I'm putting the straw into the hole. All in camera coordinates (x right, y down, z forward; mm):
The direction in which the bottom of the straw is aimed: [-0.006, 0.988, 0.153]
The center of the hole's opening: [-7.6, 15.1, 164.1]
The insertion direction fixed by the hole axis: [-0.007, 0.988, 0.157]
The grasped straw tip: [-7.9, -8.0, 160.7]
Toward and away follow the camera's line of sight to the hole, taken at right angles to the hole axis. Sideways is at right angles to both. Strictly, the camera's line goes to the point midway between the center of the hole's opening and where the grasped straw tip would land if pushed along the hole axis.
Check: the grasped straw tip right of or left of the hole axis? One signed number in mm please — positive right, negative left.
0
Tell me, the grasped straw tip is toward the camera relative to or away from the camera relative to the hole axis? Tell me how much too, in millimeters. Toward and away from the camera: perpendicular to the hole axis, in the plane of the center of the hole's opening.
0 mm
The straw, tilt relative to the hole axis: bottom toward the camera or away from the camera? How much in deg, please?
0°
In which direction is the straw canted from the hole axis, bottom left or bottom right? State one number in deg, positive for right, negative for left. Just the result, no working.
0
